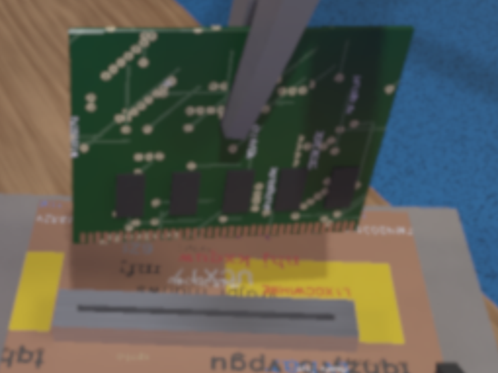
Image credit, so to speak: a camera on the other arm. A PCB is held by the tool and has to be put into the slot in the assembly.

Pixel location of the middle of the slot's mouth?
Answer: [205, 312]
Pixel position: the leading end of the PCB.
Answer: [217, 236]
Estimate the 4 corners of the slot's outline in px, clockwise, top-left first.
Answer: [79, 305], [332, 313], [333, 320], [78, 311]
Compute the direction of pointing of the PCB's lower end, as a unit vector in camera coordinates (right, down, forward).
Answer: [-0.07, 0.72, 0.69]
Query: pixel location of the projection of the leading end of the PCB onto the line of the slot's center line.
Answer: [209, 222]
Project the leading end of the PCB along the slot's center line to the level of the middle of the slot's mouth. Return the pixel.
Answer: [212, 326]
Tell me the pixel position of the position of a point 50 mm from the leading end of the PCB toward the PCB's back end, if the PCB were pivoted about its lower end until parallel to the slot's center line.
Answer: [226, 78]
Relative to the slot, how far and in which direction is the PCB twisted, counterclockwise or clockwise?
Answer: It's twisted 10° counterclockwise.
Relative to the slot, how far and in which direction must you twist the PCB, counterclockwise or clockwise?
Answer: Twist it 10° clockwise.
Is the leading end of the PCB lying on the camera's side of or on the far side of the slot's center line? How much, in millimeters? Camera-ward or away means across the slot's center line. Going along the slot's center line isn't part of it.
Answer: Camera's side, 5.4 mm
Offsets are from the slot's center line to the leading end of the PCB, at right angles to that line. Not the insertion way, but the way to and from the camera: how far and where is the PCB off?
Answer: 5.4 mm too close to the camera
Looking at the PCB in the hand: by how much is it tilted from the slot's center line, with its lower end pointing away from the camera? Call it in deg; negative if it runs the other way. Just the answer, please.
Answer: 0
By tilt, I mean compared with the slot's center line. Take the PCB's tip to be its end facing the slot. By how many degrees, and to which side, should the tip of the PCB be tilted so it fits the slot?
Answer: 3° to the right
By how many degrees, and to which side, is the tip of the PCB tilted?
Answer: 3° to the left
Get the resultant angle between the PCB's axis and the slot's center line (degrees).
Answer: 3°
